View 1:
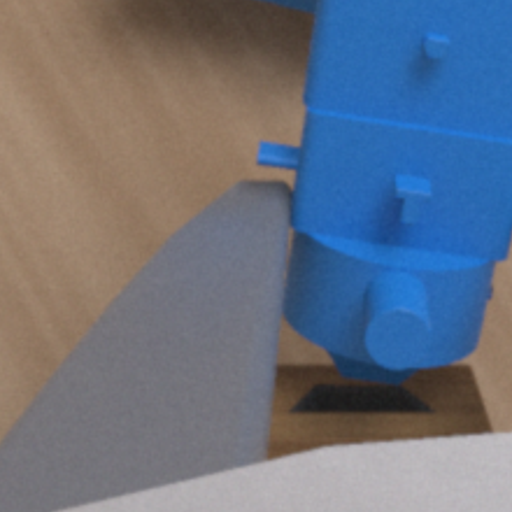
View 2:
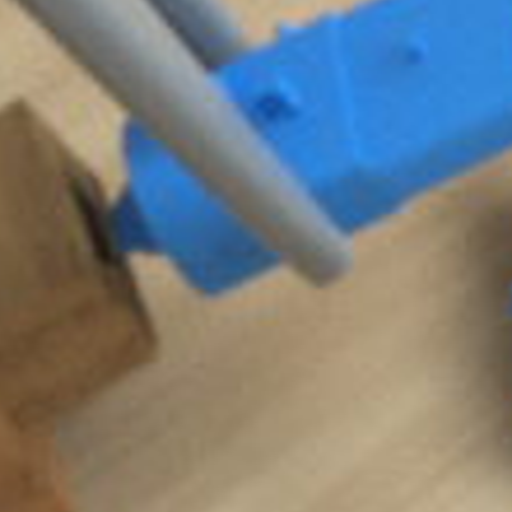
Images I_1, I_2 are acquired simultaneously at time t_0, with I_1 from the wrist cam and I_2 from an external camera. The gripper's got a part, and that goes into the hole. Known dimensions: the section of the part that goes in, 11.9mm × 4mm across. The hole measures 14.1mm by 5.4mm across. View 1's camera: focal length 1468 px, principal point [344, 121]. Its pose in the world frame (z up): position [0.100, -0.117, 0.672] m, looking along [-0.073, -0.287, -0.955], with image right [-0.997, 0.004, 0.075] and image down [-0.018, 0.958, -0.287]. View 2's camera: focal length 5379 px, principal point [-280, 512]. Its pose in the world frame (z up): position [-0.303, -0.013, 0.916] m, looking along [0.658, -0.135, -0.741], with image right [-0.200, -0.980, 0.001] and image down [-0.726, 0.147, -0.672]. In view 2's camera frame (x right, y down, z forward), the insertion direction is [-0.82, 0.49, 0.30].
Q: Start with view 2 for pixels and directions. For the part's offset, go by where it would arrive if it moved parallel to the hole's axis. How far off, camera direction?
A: 1 mm too far from the camera.
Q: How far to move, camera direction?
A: 1 mm toward the camera.
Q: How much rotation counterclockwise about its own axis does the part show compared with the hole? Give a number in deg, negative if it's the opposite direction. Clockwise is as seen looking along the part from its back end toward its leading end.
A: -3.7
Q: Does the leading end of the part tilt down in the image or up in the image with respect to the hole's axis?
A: Up
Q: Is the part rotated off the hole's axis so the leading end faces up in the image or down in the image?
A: Up
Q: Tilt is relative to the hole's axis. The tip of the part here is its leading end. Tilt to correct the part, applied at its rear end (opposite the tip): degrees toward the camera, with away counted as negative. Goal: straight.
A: -5.4°
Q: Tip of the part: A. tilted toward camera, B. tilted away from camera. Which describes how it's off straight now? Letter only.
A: B
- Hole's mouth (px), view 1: [360, 398]
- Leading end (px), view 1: [370, 376]
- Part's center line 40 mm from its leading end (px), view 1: [435, 20]
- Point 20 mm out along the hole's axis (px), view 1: [368, 223]
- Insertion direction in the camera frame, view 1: [-0.04, 0.96, 0.29]
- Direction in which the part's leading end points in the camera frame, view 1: [-0.16, 0.94, 0.29]
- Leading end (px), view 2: [117, 235]
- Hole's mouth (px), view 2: [93, 223]
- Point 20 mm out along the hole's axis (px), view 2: [252, 126]
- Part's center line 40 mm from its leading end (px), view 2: [448, 68]
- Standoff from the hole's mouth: 1 mm
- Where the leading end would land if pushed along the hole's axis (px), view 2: [106, 242]
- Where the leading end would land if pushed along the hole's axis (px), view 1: [369, 389]
